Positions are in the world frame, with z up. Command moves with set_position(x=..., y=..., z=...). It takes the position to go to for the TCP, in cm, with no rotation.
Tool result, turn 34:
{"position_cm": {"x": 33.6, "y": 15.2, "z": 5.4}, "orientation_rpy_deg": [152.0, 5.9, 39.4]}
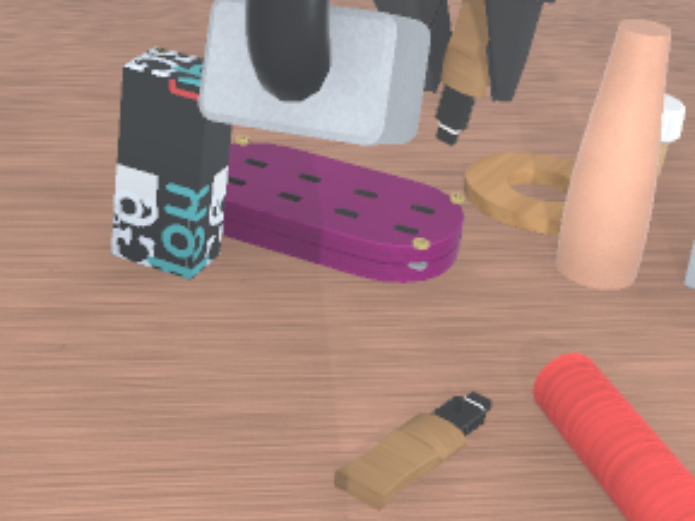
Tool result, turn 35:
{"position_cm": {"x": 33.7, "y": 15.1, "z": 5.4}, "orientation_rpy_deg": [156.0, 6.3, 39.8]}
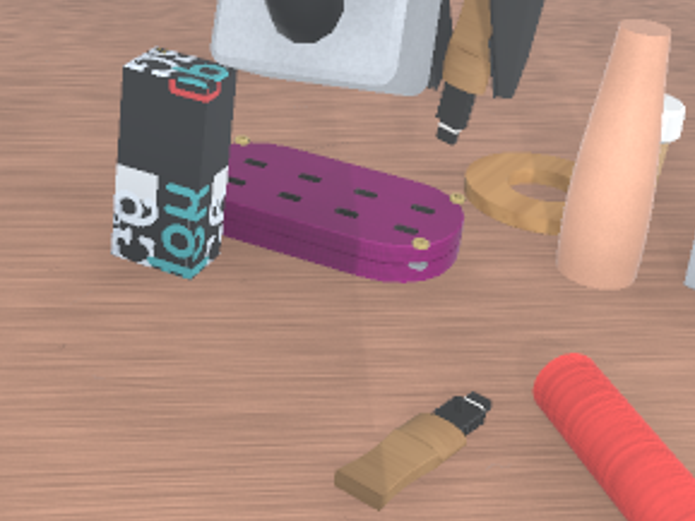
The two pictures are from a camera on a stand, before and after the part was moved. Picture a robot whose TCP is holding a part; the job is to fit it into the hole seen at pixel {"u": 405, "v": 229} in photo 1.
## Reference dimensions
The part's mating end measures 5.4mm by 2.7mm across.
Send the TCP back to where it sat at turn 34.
set_position(x=33.6, y=15.2, z=5.4)

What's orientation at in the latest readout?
[156.0, 6.3, 39.8]
